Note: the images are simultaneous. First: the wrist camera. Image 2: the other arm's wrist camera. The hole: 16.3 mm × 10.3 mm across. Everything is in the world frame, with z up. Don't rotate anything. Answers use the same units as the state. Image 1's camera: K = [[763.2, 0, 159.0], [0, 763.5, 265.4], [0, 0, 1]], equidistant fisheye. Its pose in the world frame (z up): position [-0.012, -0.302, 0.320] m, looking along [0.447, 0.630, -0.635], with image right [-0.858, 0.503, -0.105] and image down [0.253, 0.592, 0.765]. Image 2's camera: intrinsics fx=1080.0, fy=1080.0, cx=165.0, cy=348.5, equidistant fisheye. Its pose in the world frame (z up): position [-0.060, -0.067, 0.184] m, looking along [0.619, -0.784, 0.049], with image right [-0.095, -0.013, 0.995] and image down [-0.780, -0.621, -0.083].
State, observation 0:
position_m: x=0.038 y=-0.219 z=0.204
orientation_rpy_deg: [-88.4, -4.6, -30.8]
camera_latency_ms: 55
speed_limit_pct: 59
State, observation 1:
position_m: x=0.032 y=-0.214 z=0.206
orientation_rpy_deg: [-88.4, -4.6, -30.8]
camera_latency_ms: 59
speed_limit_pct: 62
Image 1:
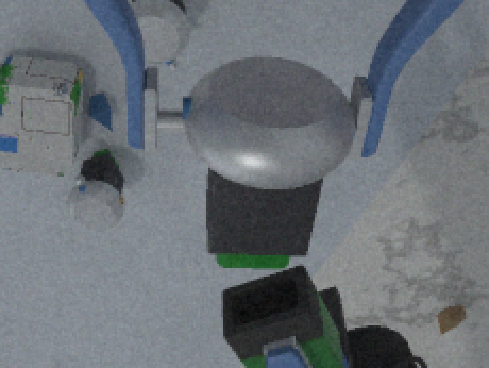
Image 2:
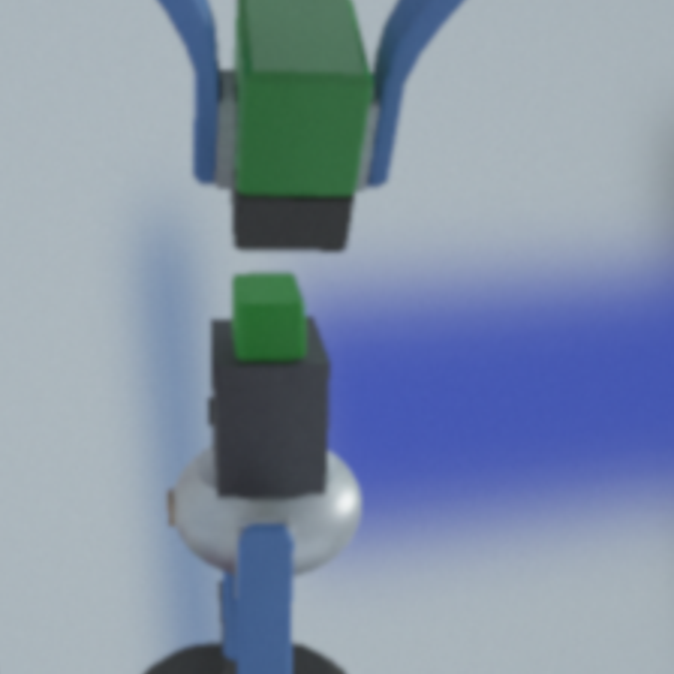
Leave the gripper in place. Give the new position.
x=0.032 y=-0.214 z=0.206
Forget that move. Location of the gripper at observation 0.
x=0.038 y=-0.219 z=0.204
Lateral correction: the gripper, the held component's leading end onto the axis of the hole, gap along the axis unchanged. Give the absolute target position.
x=0.035 y=-0.214 z=0.208
